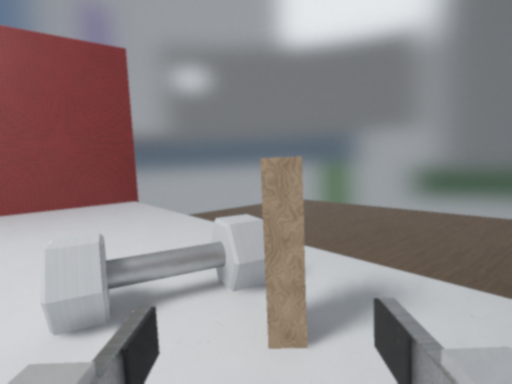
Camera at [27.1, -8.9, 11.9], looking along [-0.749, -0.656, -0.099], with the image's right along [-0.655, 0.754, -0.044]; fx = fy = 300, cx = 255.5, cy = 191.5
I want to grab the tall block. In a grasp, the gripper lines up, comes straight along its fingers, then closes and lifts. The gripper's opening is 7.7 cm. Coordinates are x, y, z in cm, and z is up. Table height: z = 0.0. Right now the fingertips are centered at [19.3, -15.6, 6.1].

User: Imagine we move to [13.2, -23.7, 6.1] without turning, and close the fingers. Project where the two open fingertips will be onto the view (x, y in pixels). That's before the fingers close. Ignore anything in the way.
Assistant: [173, 249] and [284, 245]

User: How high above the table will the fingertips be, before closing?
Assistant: 6.1 cm

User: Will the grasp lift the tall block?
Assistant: No.

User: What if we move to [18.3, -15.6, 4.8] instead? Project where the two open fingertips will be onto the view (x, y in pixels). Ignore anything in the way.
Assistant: [183, 350] and [382, 343]

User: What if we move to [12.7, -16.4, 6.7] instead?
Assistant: [258, 259] and [402, 253]

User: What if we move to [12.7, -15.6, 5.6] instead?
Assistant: [271, 281] and [418, 275]

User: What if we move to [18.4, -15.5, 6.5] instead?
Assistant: [180, 309] and [383, 301]
